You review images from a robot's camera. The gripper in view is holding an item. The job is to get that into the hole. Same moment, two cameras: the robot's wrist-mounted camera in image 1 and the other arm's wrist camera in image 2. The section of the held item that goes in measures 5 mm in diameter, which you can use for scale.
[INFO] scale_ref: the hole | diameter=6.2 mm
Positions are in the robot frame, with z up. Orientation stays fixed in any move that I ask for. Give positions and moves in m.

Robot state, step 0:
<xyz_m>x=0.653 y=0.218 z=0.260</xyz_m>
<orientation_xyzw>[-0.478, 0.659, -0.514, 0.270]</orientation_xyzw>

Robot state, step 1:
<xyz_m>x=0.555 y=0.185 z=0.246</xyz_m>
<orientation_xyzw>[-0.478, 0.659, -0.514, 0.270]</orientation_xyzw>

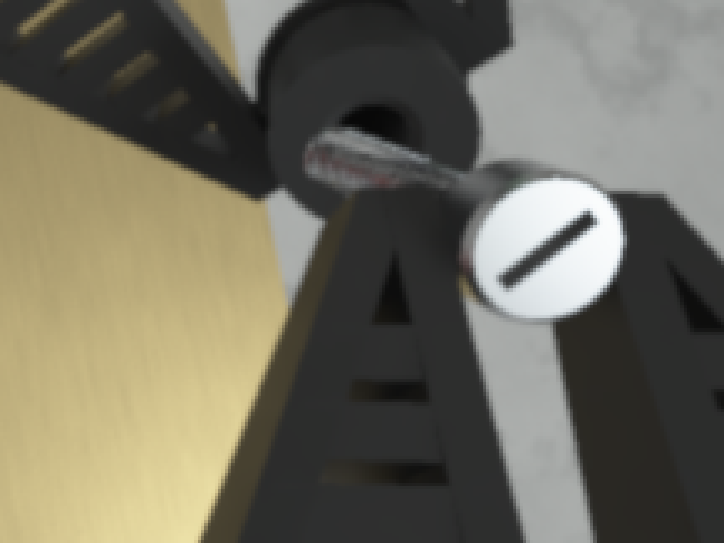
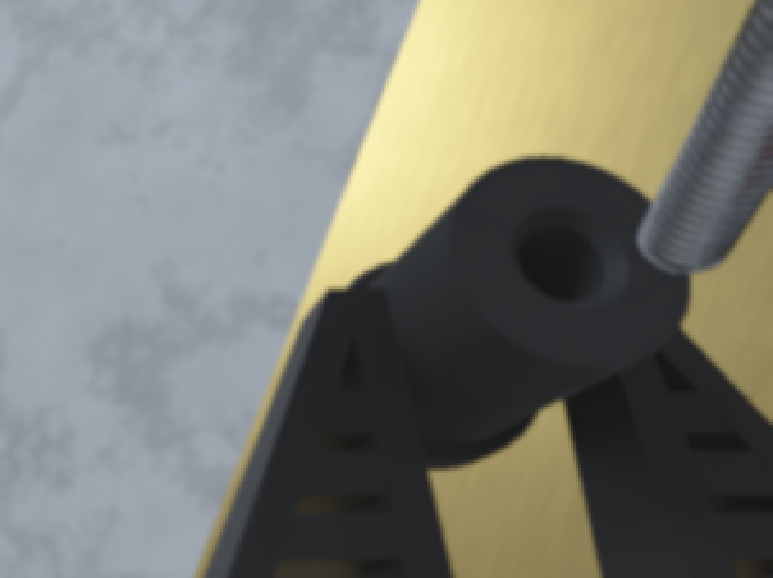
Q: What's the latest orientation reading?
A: [-0.478, 0.659, -0.514, 0.270]
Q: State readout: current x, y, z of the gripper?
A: x=0.555 y=0.185 z=0.246
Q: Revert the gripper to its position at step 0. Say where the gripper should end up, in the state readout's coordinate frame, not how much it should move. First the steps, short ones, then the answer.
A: Now at x=0.555 y=0.185 z=0.246
Move by x=0.098 y=0.033 z=0.014
x: 0.555 + 0.098 = 0.653
y: 0.185 + 0.033 = 0.218
z: 0.246 + 0.014 = 0.260
So: x=0.653 y=0.218 z=0.260
